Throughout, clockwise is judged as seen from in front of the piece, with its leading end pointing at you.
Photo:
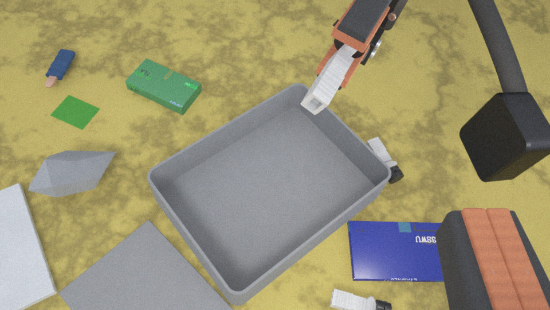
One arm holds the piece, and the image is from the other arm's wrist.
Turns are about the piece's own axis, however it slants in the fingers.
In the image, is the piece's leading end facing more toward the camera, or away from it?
toward
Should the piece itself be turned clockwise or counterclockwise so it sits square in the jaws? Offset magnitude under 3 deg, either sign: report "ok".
counterclockwise
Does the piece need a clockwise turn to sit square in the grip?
no
